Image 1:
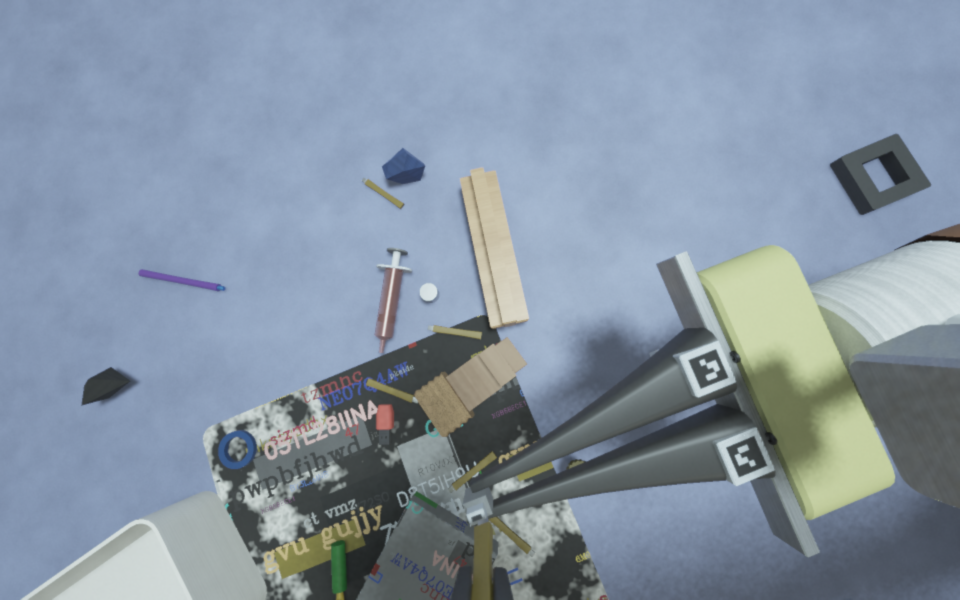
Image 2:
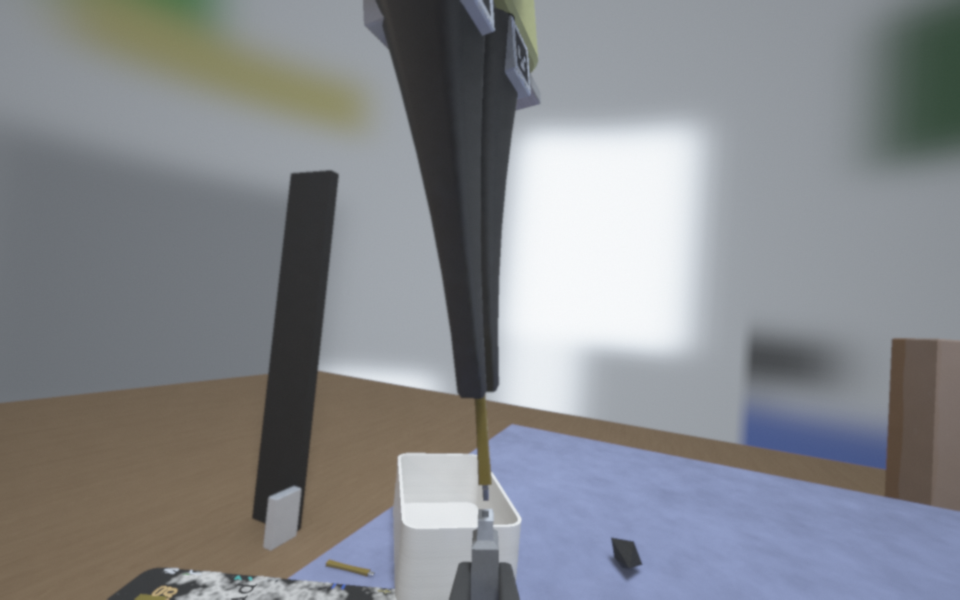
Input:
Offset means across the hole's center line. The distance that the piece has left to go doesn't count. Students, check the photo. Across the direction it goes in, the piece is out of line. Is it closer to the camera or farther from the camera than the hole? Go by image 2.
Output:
Closer
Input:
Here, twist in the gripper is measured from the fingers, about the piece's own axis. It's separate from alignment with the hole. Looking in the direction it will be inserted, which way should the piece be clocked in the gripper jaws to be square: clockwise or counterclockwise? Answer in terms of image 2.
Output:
Clockwise
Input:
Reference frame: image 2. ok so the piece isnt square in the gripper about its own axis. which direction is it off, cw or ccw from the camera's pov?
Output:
ccw
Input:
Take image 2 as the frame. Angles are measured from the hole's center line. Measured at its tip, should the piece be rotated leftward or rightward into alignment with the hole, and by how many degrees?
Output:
Leftward, 4°
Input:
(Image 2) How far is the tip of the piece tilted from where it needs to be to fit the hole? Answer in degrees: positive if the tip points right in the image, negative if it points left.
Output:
+4°
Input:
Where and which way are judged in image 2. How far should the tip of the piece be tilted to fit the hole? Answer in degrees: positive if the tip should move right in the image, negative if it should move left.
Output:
-4°
